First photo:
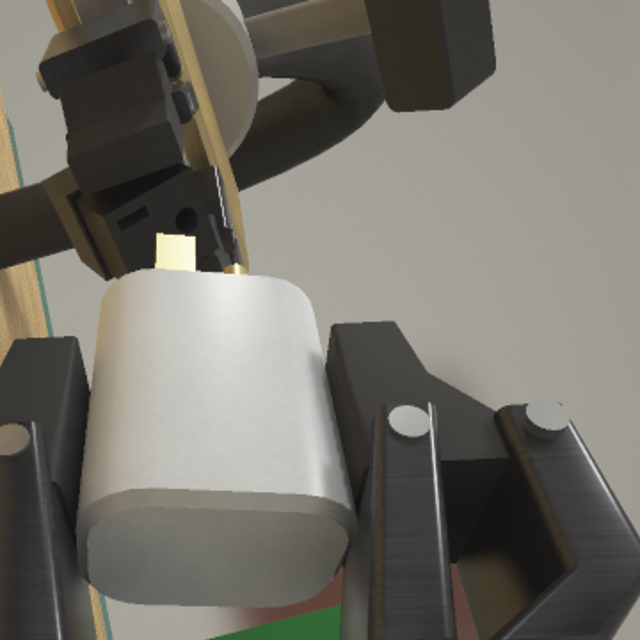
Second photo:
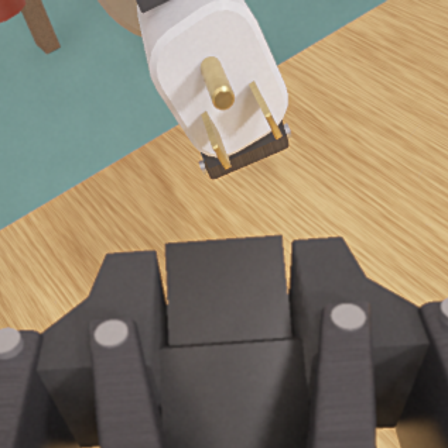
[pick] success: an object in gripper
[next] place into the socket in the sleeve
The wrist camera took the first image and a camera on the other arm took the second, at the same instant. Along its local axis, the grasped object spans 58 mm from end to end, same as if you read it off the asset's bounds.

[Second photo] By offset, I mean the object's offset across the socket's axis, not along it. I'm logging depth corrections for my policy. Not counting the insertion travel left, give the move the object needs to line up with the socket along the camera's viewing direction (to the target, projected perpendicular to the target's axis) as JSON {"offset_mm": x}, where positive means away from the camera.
{"offset_mm": -6.7}
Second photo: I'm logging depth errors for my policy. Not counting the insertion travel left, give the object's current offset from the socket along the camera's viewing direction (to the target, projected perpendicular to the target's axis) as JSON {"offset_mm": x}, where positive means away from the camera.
{"offset_mm": 6.7}
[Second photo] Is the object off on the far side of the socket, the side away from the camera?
Yes
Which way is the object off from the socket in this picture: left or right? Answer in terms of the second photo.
right
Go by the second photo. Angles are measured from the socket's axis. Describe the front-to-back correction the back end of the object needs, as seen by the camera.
Leaning toward the camera
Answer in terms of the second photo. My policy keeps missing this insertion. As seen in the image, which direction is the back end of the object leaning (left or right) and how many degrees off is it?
Left, 8 degrees
